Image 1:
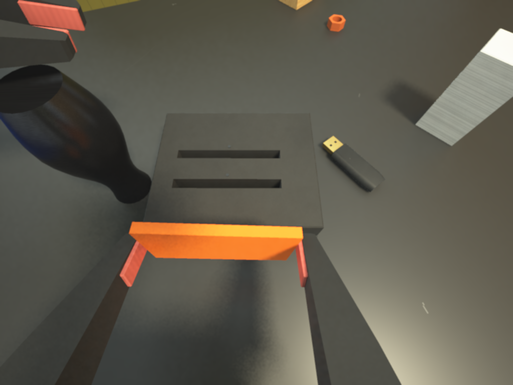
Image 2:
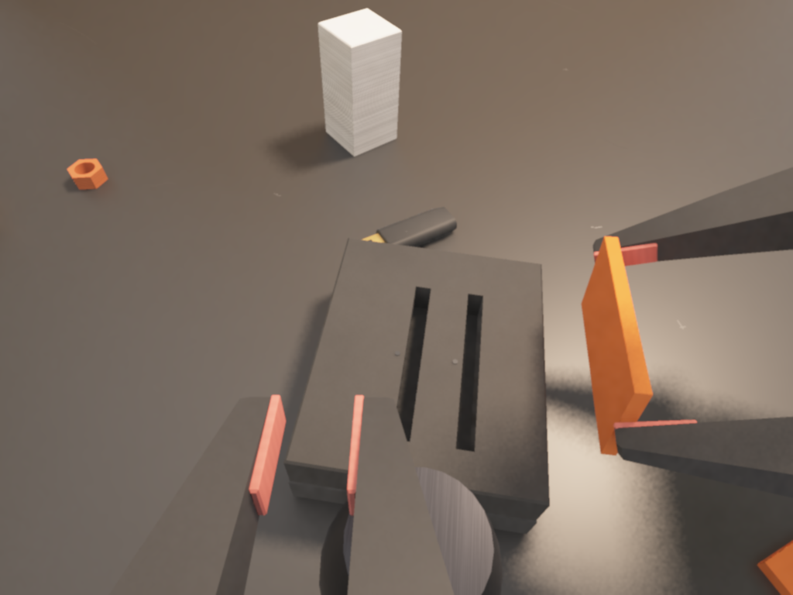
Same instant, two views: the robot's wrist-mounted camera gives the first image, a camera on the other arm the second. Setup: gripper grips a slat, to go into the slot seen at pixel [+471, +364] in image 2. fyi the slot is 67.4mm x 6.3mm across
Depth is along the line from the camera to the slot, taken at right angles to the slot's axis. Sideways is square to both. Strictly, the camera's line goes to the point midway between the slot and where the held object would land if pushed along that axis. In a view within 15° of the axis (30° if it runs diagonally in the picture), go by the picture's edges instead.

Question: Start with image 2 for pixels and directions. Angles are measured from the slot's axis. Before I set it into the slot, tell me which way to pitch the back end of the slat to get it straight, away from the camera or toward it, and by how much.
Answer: Toward the camera by 3°
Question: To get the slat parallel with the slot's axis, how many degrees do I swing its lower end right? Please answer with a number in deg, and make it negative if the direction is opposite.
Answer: -6
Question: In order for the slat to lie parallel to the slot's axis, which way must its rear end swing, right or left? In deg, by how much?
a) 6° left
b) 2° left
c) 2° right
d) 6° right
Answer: d
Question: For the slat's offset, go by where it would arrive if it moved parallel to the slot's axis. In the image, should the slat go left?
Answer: Yes
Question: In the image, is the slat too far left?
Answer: No
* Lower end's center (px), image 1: [222, 254]
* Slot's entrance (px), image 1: [226, 183]
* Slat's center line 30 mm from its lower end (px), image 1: [219, 234]
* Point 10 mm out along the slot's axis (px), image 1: [224, 175]
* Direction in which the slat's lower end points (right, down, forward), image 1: [-0.08, 0.50, 0.86]
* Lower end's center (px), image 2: [596, 370]
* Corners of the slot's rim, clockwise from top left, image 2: [468, 293], [483, 295], [474, 451], [455, 449]
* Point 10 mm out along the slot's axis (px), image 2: [475, 349]
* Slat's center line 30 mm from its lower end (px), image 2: [620, 315]
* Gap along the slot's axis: 6.1 mm
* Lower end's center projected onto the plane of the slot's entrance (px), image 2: [590, 379]
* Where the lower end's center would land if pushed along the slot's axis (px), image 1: [224, 256]
